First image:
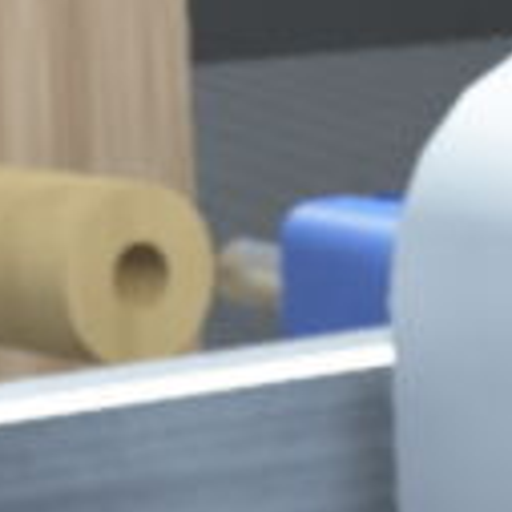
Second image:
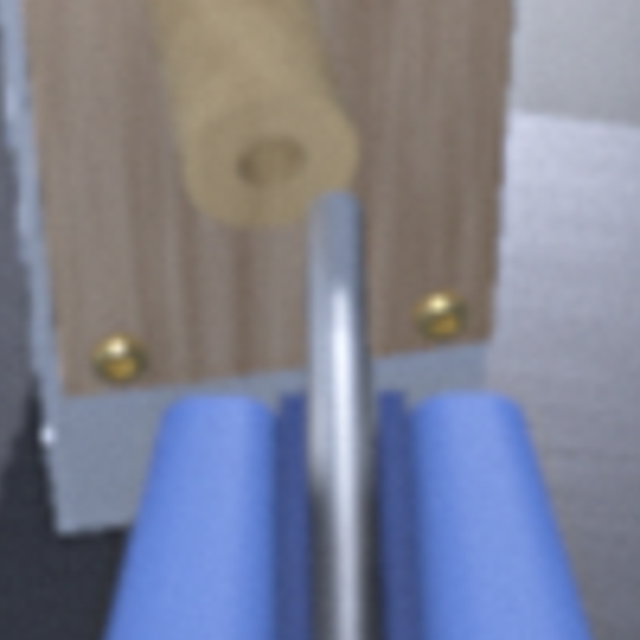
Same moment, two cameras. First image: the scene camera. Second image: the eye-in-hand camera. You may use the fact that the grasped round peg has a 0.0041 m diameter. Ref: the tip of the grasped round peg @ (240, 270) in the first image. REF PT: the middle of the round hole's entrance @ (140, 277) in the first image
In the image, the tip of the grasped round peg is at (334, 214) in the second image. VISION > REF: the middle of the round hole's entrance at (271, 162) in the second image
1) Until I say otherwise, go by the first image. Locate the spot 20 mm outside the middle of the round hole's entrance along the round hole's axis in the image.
(332, 305)
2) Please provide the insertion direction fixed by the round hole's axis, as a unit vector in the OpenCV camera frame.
[-0.59, -0.19, 0.78]
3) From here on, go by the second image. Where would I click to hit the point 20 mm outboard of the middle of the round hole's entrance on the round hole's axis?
(325, 360)
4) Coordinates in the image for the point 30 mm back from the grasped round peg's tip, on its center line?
(343, 549)
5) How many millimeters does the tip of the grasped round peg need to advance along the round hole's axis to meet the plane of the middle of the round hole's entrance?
6.9 mm
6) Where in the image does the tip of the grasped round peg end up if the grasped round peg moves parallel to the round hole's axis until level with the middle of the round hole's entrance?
(315, 150)
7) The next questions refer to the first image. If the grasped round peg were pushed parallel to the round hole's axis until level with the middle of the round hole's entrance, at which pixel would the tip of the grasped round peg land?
(176, 261)
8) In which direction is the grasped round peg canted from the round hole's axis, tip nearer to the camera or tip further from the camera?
further
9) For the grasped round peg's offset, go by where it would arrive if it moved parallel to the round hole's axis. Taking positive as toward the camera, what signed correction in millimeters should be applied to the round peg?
+2.9 mm
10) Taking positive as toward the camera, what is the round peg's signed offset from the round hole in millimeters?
-2.9 mm
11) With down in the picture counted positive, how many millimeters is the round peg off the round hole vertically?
-1.4 mm
